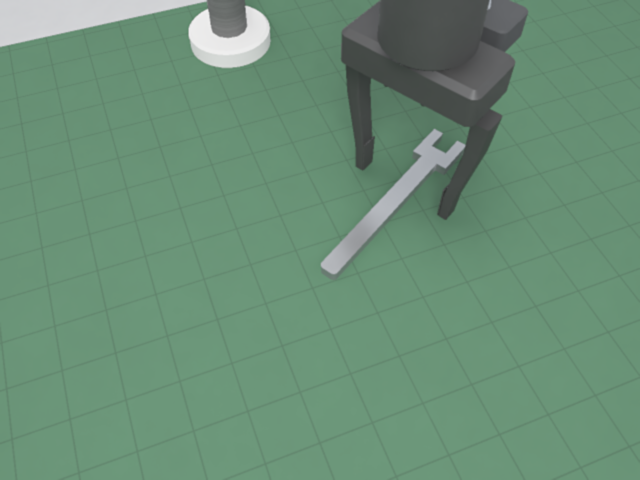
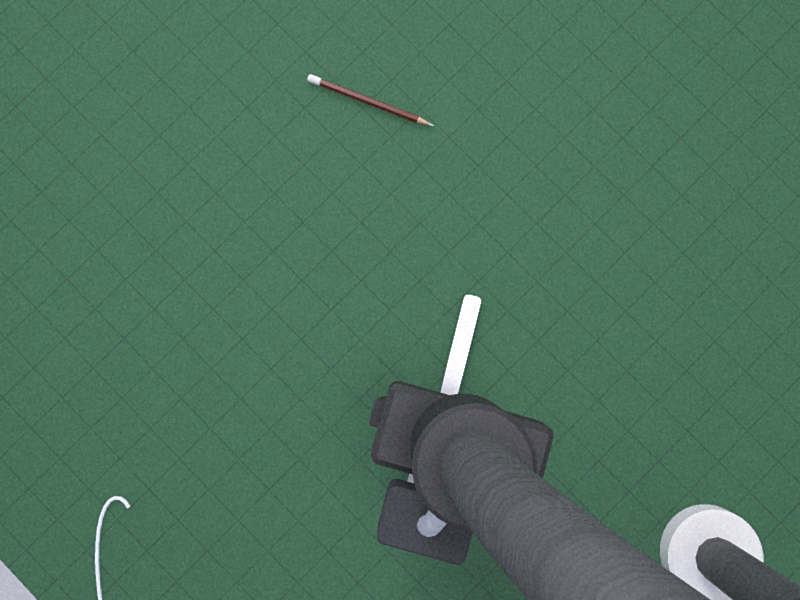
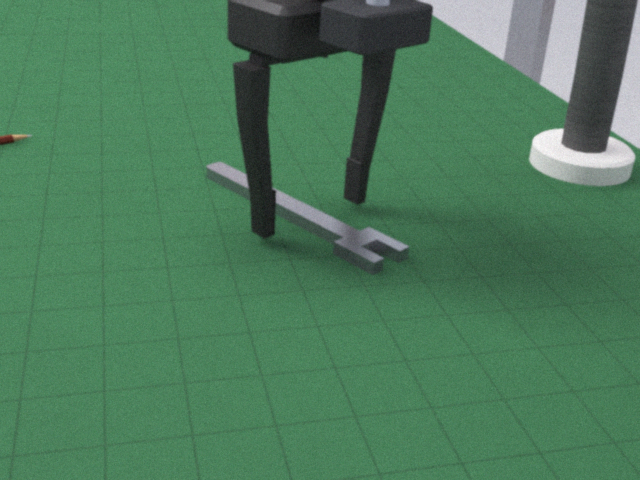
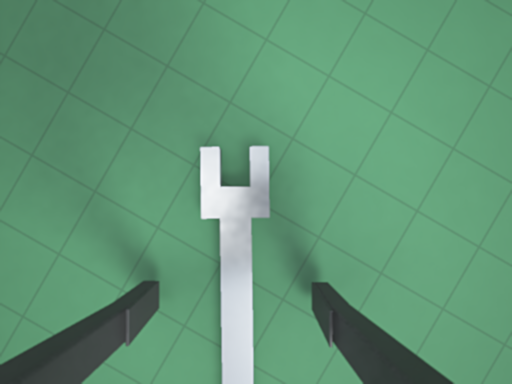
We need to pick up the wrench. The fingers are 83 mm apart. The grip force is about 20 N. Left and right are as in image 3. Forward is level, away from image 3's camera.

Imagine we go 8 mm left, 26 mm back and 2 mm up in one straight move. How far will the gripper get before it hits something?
All the way
